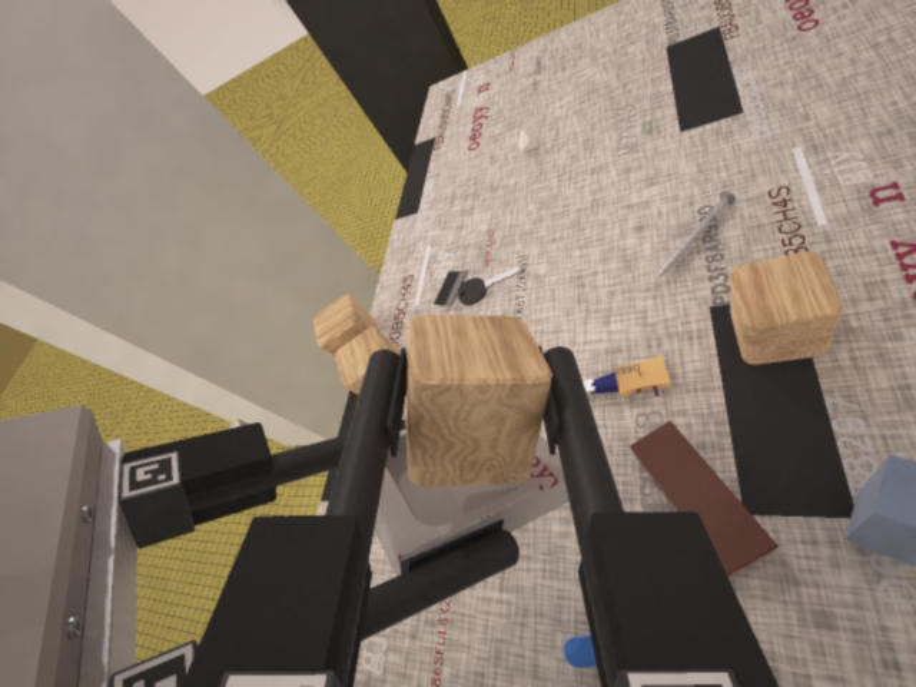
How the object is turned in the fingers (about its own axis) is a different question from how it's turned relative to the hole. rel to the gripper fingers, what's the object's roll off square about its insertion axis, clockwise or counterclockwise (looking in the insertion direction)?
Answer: counterclockwise
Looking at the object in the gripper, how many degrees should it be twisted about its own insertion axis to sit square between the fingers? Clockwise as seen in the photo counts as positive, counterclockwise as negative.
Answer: 8°
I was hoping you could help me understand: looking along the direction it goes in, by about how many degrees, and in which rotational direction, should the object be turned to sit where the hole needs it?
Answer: 23° counterclockwise
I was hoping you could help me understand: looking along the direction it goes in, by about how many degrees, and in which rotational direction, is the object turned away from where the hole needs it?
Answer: 23° clockwise
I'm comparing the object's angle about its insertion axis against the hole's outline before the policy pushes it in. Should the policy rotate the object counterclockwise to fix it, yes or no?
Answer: Yes.
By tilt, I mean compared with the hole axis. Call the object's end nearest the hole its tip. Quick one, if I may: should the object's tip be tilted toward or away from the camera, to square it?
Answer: Away
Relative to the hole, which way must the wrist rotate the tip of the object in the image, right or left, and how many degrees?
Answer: Right, 4 degrees
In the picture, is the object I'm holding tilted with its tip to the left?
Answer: Yes
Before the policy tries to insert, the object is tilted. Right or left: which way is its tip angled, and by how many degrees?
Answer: Left, 4 degrees
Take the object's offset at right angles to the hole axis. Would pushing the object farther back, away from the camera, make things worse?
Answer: No
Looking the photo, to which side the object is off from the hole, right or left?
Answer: Right
